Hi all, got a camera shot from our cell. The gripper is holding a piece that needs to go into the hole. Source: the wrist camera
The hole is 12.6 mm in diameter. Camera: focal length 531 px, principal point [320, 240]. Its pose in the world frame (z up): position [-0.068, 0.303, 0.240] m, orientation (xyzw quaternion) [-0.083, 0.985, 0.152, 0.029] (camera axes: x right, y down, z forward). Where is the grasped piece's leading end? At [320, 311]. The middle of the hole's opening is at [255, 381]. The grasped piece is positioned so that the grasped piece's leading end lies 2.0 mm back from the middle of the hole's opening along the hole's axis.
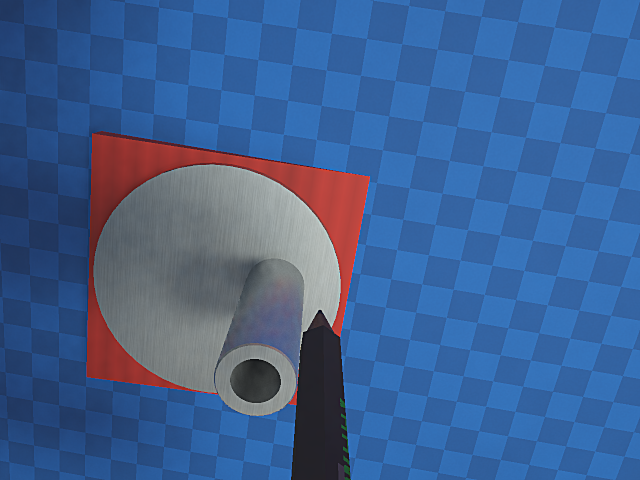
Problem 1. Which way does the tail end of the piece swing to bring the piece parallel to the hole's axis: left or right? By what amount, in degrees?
0 degrees
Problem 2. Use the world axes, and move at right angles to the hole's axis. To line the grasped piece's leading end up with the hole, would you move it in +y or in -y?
+y
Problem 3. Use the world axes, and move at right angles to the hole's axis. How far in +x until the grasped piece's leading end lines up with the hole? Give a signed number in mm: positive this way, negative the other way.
12.6
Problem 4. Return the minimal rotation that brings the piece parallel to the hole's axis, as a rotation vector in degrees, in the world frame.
[0, 0, 0]
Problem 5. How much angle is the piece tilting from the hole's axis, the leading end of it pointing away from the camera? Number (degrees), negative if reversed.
0
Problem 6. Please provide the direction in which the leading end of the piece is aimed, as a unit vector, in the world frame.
[0.08, 0.00, -1.00]
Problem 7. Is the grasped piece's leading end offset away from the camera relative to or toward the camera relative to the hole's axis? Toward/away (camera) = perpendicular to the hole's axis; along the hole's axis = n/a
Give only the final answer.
toward
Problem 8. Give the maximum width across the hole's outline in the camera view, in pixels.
51 px
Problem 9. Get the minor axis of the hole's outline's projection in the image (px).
44 px
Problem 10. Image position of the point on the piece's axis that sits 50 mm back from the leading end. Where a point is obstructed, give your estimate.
[320, 464]
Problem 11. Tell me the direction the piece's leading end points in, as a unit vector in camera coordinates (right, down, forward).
[0.00, -0.31, 0.95]
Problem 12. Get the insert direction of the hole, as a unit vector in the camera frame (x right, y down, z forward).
[0.00, -0.31, 0.95]
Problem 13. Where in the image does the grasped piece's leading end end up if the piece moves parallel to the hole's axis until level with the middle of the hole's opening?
[320, 307]
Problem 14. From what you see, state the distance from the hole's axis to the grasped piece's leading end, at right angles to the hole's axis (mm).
25.4 mm
